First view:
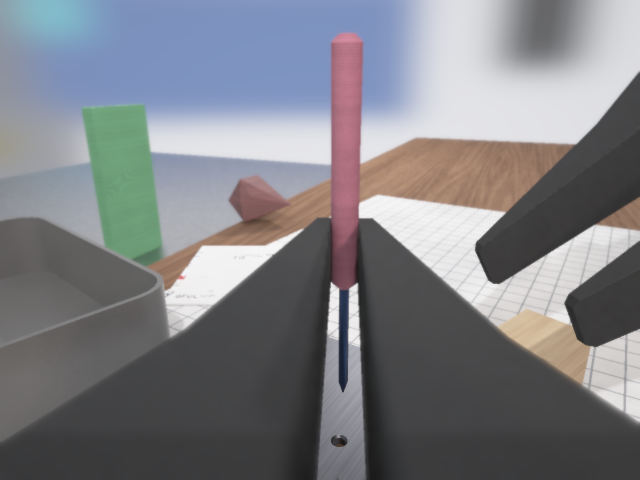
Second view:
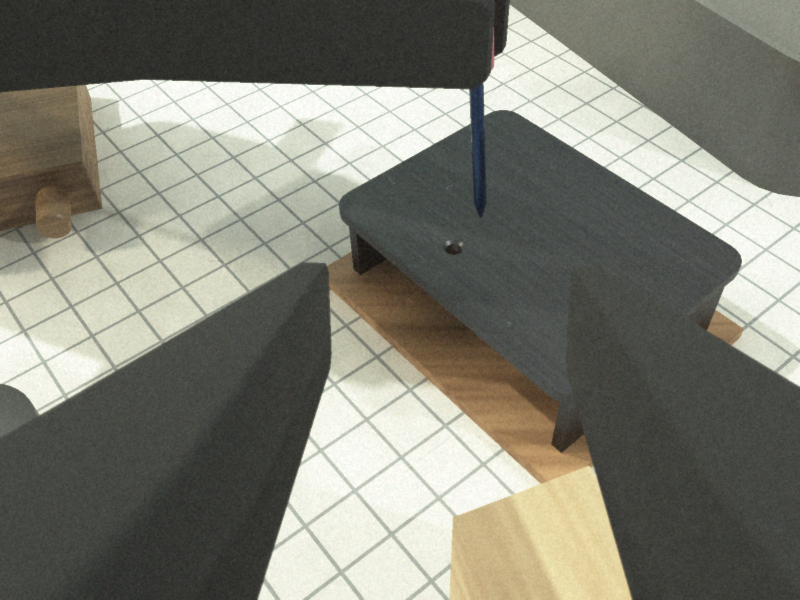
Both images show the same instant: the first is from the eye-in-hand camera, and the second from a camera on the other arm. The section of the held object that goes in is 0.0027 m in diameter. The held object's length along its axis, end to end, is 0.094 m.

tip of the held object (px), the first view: (342, 392)
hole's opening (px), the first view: (339, 440)
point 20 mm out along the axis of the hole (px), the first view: (339, 381)
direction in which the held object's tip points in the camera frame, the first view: [0.01, 0.92, 0.40]
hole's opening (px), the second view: (453, 247)
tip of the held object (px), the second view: (480, 217)
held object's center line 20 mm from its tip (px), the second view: (478, 140)
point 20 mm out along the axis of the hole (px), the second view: (455, 179)
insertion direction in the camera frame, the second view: [0.03, 0.66, 0.75]
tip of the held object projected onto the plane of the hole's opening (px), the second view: (478, 256)
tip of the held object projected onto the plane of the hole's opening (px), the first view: (342, 425)

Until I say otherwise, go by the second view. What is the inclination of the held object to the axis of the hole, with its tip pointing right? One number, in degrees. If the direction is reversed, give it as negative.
4

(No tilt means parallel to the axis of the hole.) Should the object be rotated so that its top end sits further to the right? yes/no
yes

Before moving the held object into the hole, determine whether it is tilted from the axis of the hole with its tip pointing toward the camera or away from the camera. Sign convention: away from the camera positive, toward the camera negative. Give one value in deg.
-1

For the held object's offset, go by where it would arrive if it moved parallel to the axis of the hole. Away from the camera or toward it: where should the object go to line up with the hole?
Away from it

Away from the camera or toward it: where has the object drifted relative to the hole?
Toward it
